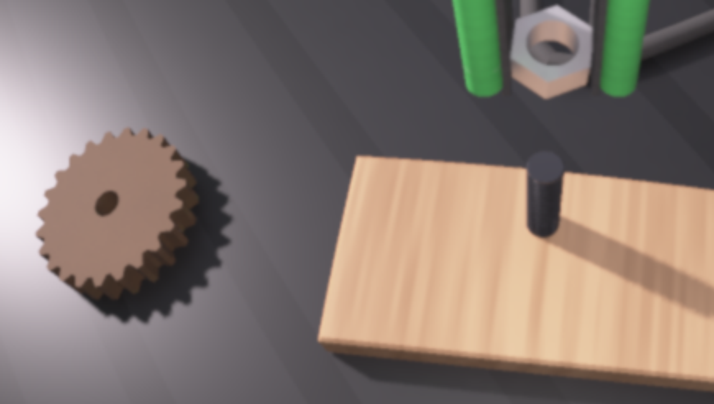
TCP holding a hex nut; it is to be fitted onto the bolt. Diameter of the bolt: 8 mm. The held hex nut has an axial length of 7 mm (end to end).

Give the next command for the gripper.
Tilt the hex nut's upper end 10.6 degrees away from the viewer, pivoting on its lower end. Move the hex nut 3.9 mm toward the viewer. Then guide it straight on.
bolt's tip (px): [545, 166]
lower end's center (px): [550, 61]
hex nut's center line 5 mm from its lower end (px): [552, 48]
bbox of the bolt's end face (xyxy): [526, 150, 564, 182]
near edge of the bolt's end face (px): [544, 182]
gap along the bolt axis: 29.4 mm
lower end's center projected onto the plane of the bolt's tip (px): [545, 150]
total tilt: 10.8 degrees
